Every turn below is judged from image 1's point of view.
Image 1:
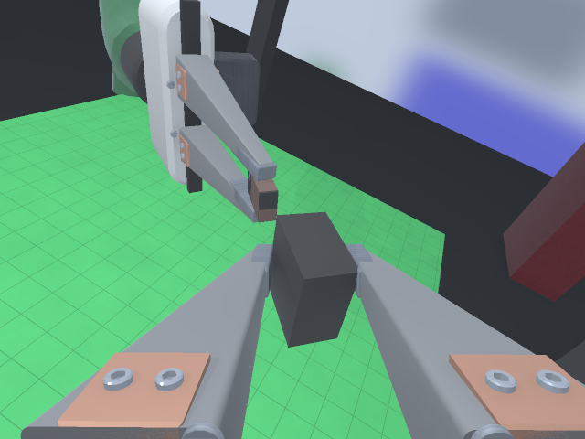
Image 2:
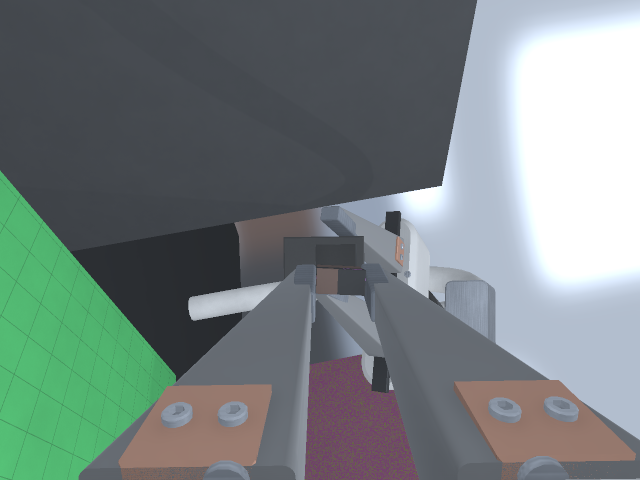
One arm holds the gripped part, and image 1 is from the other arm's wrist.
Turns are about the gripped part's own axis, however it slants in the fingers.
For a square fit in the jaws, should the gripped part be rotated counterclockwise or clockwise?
Clockwise
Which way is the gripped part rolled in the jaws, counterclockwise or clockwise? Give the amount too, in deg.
4° counterclockwise
